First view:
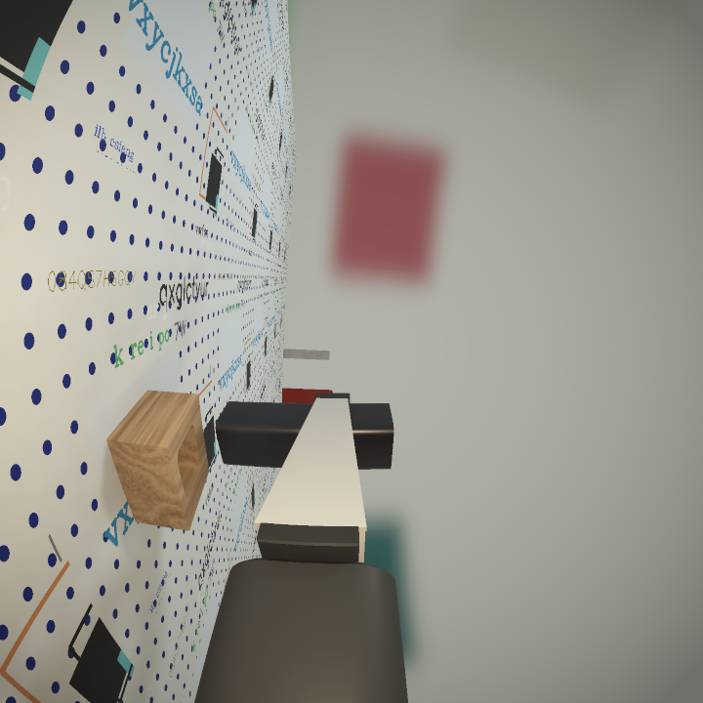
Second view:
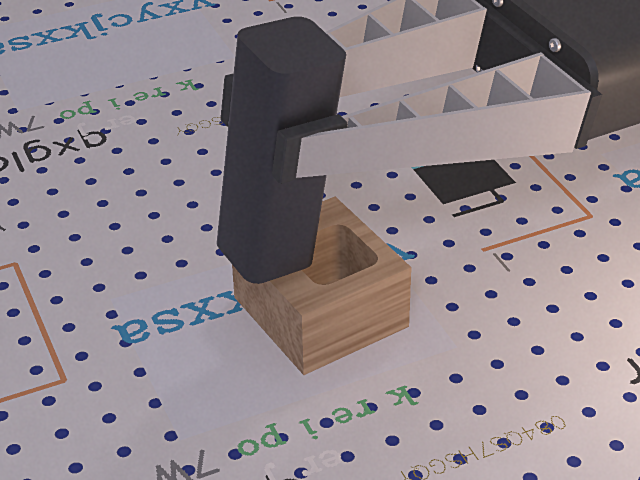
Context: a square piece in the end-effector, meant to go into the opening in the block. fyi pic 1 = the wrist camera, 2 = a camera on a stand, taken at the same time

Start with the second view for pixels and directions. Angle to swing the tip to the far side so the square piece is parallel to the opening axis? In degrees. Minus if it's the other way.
-1
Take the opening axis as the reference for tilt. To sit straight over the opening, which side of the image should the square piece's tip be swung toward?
Right
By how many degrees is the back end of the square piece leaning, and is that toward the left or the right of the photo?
8°, toward the right.
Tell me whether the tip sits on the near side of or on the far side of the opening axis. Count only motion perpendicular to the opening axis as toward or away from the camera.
near side
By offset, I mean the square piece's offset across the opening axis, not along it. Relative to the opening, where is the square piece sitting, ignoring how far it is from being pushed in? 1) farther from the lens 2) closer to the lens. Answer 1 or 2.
2
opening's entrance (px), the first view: (189, 460)
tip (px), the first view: (227, 432)
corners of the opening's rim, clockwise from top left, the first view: (193, 421), (200, 465), (186, 501), (175, 455)
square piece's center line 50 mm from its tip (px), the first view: (313, 435)
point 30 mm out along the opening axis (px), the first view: (246, 465)
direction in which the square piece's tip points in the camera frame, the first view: [-1.00, 0.00, 0.00]
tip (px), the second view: (264, 251)
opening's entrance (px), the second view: (331, 253)
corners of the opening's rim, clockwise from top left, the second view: (279, 247), (341, 221), (383, 260), (319, 288)
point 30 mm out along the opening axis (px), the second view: (330, 192)
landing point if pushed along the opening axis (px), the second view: (265, 280)
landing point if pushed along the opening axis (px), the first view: (203, 430)
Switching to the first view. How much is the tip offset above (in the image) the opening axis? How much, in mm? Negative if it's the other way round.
17.2
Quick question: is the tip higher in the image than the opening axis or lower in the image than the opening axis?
higher
